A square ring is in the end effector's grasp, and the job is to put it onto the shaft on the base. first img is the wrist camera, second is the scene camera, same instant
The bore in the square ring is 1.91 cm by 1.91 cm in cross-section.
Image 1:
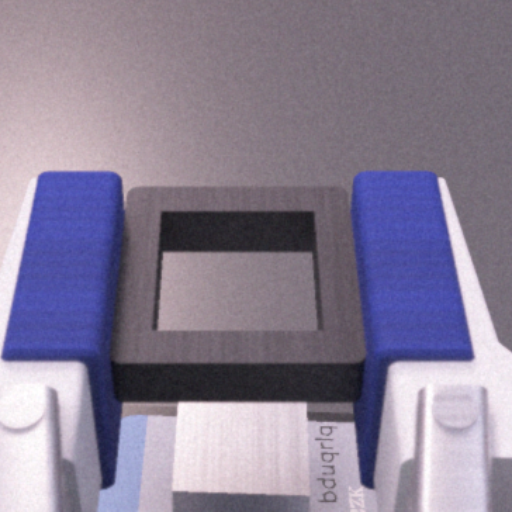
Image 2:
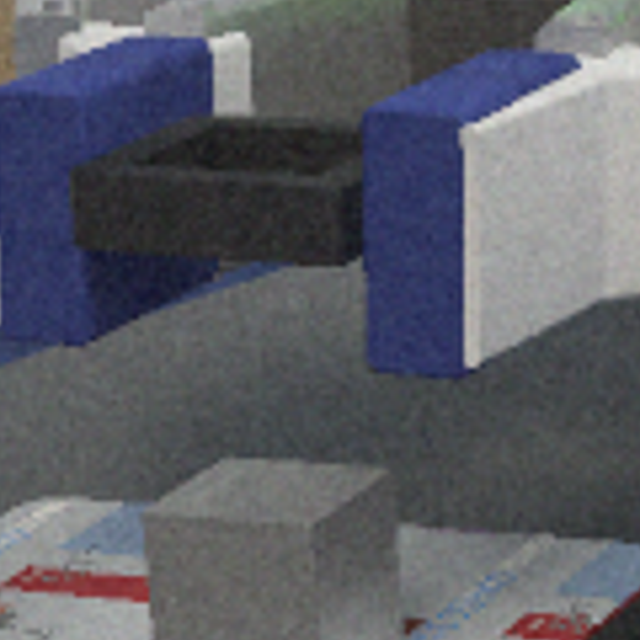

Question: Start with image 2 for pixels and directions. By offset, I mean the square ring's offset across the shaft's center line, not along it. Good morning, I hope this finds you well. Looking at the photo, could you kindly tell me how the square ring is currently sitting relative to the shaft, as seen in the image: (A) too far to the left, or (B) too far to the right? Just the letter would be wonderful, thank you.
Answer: B

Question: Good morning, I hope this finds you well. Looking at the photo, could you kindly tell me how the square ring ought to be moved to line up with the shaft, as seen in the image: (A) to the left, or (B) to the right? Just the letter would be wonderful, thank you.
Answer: A

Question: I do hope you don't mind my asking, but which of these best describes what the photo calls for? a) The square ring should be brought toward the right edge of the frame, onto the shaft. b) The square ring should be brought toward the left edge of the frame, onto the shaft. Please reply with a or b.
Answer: b

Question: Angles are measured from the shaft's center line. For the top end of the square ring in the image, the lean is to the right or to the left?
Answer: right
